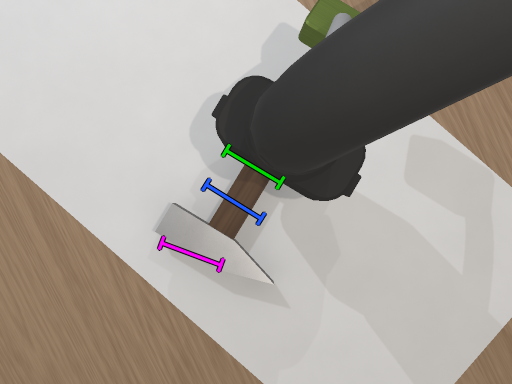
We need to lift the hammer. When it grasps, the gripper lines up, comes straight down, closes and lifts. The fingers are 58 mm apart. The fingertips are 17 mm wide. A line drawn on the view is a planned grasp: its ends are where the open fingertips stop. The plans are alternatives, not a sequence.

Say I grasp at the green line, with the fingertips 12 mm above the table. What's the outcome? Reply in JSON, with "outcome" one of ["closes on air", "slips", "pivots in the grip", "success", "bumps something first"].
{"outcome": "pivots in the grip"}

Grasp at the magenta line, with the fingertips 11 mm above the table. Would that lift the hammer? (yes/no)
no
